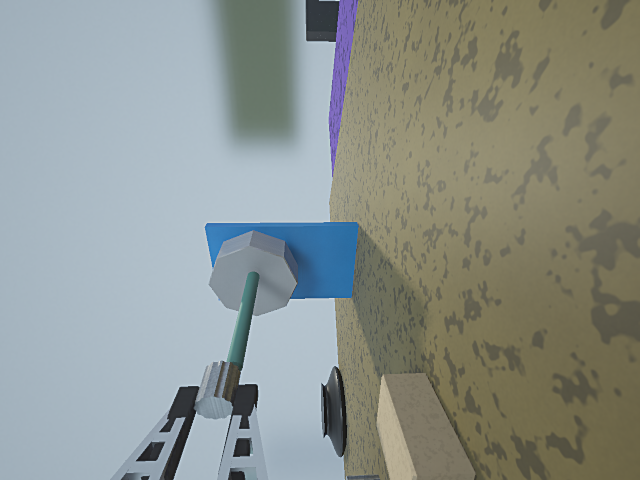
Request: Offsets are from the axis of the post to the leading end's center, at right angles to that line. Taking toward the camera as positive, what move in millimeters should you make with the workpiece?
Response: 2.2 mm

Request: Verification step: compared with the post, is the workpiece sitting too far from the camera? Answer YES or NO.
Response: YES

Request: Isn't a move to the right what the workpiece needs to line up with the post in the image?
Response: Yes
